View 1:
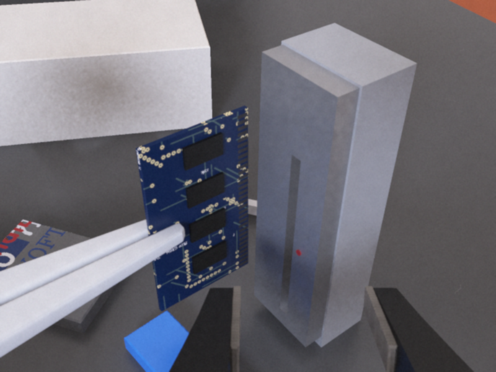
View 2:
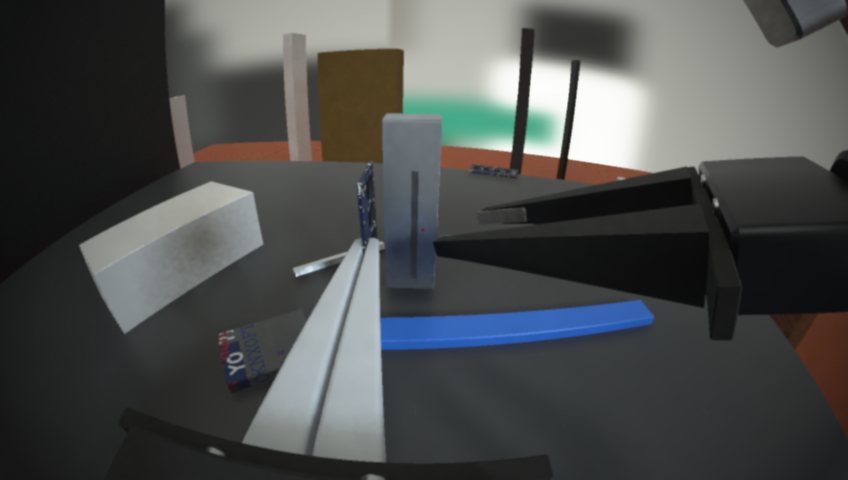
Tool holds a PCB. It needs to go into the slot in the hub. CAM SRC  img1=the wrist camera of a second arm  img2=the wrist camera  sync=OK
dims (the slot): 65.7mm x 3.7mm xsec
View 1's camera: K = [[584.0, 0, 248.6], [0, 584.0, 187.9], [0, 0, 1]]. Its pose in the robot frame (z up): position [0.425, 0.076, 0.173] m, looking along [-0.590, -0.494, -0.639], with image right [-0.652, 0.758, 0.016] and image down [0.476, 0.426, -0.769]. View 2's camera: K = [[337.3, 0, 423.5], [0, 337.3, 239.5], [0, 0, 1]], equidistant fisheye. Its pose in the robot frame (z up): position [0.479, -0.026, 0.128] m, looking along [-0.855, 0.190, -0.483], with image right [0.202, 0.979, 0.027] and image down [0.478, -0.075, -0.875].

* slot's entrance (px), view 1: [289, 243]
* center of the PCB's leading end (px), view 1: [247, 192]
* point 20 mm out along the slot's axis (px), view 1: [236, 272]
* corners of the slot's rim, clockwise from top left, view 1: [291, 154], [300, 161], [286, 314], [279, 307]
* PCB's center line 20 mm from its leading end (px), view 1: [195, 217]
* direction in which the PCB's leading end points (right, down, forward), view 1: [0.79, -0.38, 0.48]
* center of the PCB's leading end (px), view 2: [374, 218]
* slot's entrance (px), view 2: [414, 229]
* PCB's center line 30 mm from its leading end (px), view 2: [366, 246]
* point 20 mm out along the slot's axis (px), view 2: [413, 248]
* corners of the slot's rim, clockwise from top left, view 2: [411, 171], [418, 171], [416, 279], [410, 278]
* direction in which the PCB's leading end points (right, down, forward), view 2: [0.00, -0.48, 0.88]
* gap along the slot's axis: 0.2 mm
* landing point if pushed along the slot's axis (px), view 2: [374, 217]
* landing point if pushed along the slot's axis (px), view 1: [247, 192]
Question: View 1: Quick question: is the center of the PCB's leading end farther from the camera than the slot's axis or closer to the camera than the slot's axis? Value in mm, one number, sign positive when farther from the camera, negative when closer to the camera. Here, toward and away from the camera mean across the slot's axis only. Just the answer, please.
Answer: 8.5
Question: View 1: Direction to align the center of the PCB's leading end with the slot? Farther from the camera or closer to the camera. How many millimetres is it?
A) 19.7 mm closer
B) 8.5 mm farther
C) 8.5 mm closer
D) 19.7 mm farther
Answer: C
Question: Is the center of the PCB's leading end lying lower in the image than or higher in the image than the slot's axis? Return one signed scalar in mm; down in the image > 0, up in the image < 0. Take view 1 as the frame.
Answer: -20.3
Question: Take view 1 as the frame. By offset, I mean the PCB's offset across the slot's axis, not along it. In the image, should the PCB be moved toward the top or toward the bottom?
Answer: Bottom
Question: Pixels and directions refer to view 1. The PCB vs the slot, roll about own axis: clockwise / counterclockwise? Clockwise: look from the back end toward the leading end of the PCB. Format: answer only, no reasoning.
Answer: counterclockwise
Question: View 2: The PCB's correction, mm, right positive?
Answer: 21.9 mm
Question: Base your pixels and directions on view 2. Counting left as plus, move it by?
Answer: -21.9 mm
